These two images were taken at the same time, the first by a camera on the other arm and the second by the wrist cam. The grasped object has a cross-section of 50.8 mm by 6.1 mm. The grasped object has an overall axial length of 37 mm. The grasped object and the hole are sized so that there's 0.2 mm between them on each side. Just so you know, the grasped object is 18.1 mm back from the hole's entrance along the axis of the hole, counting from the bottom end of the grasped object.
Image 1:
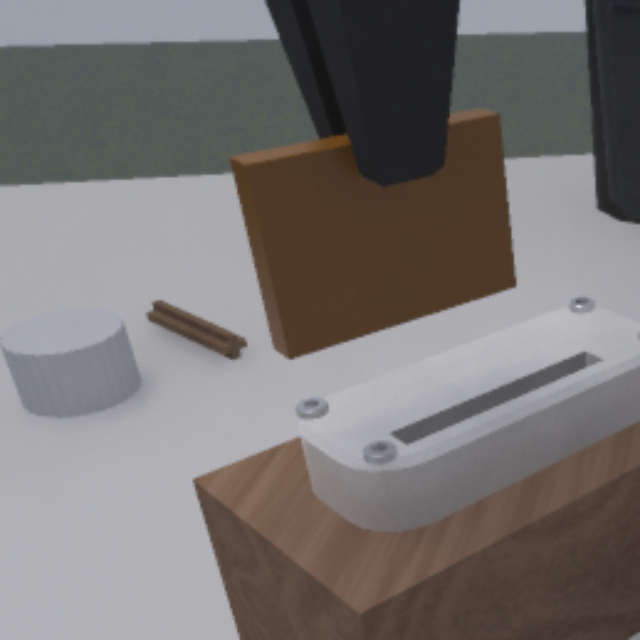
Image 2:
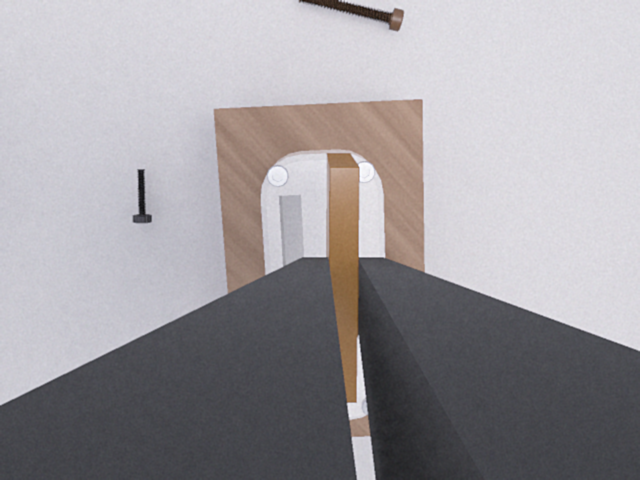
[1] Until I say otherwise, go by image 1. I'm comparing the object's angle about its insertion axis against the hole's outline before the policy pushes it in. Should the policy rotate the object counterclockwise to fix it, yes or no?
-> Yes.
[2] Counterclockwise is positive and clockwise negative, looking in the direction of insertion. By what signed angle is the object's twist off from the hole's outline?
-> -3°
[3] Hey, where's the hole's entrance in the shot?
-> (503, 394)
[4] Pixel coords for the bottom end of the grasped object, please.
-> (403, 316)
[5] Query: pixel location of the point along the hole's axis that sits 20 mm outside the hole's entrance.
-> (493, 308)
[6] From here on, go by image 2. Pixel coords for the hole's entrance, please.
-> (294, 281)
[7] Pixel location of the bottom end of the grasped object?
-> (337, 250)
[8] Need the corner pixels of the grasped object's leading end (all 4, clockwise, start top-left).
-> (326, 152), (350, 152), (348, 341), (325, 341)
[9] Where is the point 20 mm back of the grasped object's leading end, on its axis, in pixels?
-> (340, 269)
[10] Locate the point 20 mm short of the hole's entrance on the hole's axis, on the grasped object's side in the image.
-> (291, 301)
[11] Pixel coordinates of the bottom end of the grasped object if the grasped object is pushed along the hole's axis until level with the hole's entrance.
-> (335, 236)
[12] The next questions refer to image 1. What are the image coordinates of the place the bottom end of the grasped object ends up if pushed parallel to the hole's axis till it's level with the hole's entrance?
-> (415, 395)
